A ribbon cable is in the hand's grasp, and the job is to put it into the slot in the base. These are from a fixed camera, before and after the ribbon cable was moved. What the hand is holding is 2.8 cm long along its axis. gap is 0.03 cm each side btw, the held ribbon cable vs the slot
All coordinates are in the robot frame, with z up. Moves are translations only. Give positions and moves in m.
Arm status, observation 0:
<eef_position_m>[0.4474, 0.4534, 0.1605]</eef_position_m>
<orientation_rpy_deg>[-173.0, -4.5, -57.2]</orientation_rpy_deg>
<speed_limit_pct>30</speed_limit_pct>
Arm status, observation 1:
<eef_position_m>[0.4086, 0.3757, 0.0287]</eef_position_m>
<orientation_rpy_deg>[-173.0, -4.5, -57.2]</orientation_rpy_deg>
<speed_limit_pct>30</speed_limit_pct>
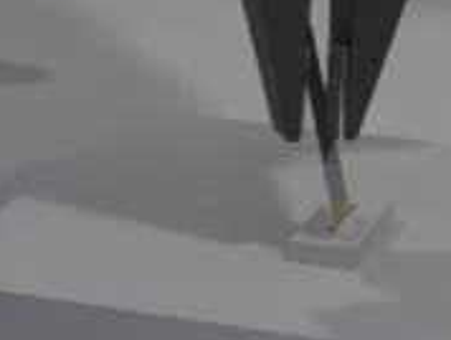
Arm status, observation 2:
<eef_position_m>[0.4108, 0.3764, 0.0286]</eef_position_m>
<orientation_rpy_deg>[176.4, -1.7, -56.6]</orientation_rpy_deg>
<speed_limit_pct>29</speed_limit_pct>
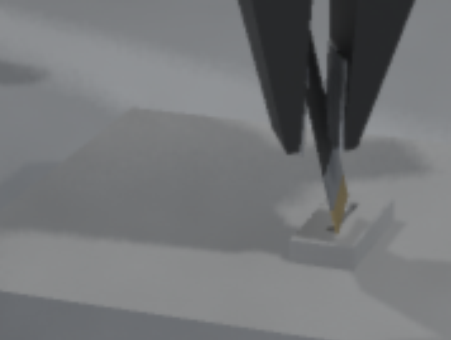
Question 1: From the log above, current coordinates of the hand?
[0.4108, 0.3764, 0.0286]
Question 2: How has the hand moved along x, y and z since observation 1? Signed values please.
[0.0022, 0.0007, -0.0001]
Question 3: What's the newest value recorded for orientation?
[176.4, -1.7, -56.6]
